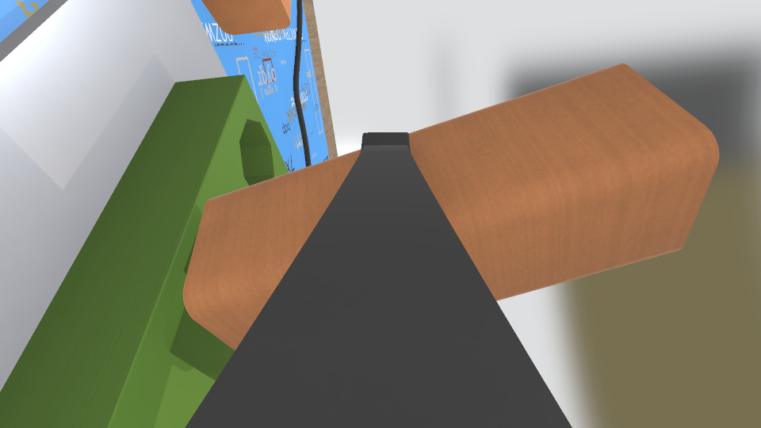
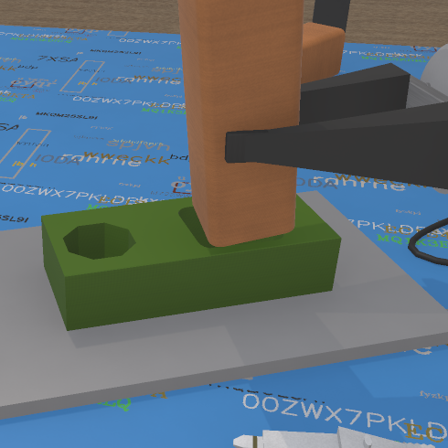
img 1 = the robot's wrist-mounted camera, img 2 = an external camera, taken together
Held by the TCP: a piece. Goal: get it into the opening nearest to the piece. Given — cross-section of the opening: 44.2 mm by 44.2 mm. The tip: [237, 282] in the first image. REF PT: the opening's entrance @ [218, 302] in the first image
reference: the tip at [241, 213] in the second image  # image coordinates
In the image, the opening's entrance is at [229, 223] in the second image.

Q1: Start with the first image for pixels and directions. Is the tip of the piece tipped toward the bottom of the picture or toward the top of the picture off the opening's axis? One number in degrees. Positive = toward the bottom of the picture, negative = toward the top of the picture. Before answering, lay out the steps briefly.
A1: Tip at [237, 282]
50 mm back along its center line: [392, 235]
If it were straight, that would be at [399, 272]
The difference has a component of 36.9 px toward the top of the picture
At about 3.41 px/mm, that's 36.9 / 3.41 = 10.8 mm
Its rear end leans asin(10.8 / 50) = 12° that way, so its tip points toward the bottom of the picture
So: 12
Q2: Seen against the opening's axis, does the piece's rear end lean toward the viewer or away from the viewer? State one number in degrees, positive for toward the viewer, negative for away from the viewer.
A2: 3
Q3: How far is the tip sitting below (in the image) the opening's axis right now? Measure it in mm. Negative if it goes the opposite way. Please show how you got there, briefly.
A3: Tip at [237, 282], opening at [218, 302]
Gap along the axis ≈ 12.2 mm
Pushed straight in, it lands at [199, 284]
Its miss has a component of 19.2 px toward the top of the picture
Scale that way ≈ 3.16 px/mm
Offset = 19.2 / 3.16 = 6.1 mm
So: -6.1
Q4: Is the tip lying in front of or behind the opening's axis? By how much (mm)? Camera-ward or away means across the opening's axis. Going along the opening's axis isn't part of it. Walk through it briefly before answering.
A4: The first image: tip at [237, 282], opening at [218, 302]
The second image: tip at [241, 213], opening at [229, 223]
Let g be the gap along the axis, d the offset away from the first image's camera, and s the offset downward in the first image
s ≈ -6.1 mm
In the first image it looks 5.2 mm out along the axis: 0.88 g + 0.48 d + 0.01 s = 5.2
In the second image it looks 5.3 mm across the axis (right is positive): -0.79 d + 0.61 s = 5.3
Solving: g = 12.2 mm, d = -11.4 mm
So: in front, 11.4 mm
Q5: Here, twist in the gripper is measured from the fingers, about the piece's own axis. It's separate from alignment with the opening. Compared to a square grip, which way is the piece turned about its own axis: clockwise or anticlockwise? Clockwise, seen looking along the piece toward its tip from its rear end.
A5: anticlockwise
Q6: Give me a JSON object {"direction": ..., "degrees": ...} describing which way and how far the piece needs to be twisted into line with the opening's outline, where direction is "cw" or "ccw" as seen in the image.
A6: {"direction": "ccw", "degrees": 5}
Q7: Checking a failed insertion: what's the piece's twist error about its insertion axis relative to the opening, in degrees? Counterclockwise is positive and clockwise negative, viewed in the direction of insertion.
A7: -5°
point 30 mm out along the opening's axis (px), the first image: [305, 297]
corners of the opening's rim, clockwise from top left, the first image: [205, 210], [256, 276], [230, 390], [156, 344]
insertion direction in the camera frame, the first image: [-0.99, 0.08, 0.09]
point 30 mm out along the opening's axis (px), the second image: [234, 168]
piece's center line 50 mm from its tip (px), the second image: [240, 125]
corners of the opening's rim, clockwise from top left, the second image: [174, 208], [253, 198], [289, 238], [203, 250]
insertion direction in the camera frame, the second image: [0.02, 0.84, 0.54]
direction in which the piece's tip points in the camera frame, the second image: [0.15, 0.72, 0.68]
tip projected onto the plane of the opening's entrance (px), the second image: [239, 235]
